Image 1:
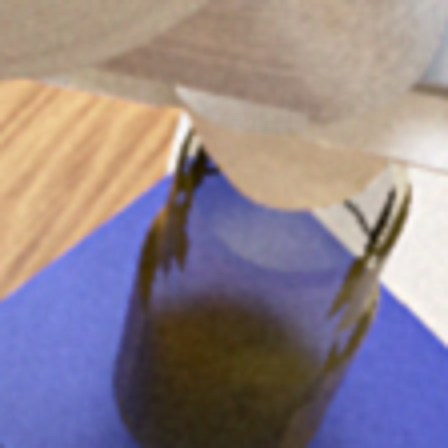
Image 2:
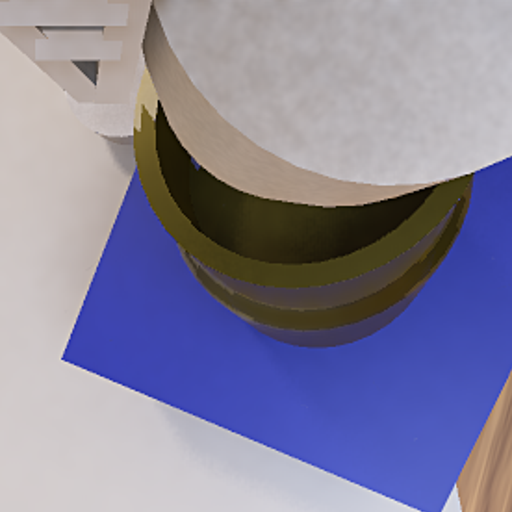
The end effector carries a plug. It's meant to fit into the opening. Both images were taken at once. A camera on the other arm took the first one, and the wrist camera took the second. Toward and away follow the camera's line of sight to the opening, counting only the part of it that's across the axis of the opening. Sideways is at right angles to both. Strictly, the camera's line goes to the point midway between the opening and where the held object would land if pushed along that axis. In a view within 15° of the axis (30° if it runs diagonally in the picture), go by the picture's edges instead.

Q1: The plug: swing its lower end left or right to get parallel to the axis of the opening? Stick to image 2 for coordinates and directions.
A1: Right
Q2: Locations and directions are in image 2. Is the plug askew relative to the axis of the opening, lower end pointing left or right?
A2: Left
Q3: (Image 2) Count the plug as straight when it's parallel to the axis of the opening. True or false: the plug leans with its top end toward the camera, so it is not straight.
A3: True
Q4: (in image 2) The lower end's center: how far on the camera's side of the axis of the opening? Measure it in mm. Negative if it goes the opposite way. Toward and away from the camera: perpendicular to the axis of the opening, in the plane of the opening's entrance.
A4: -1.0
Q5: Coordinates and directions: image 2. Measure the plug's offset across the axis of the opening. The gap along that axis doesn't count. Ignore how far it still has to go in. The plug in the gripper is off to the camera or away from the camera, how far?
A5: Away from the camera, 1.0 mm.
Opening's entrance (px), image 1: [293, 181]
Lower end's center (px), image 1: [307, 140]
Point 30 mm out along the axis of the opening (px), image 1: [328, 85]
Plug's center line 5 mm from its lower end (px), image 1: [303, 121]
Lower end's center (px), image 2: [295, 56]
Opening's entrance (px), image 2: [302, 113]
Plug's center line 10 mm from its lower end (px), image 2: [330, 11]
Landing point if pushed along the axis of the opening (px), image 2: [302, 105]
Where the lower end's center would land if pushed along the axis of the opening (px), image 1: [290, 186]
